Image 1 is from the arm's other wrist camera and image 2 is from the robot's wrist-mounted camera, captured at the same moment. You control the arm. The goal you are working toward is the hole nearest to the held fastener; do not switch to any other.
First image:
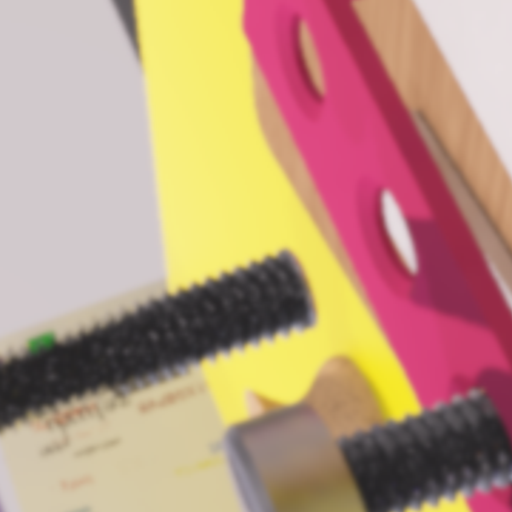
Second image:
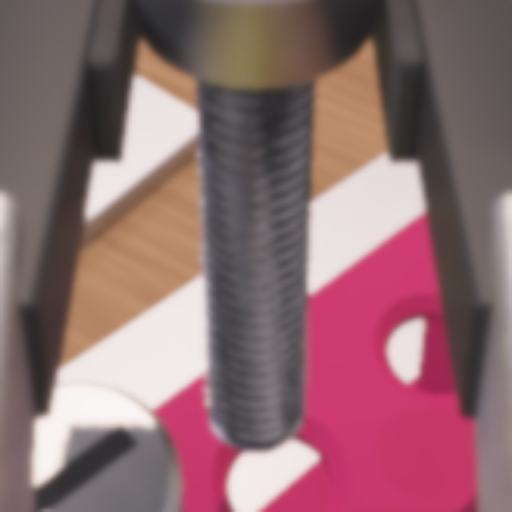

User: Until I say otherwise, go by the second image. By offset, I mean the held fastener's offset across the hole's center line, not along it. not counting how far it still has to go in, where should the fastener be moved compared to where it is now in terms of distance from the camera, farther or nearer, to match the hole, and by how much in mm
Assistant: nearer, 1.0 mm
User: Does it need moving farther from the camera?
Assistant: No.
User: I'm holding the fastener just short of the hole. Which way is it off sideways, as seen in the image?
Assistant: Left.
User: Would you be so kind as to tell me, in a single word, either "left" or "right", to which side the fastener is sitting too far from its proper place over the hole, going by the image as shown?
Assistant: left
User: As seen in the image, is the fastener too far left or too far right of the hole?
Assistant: Too far left
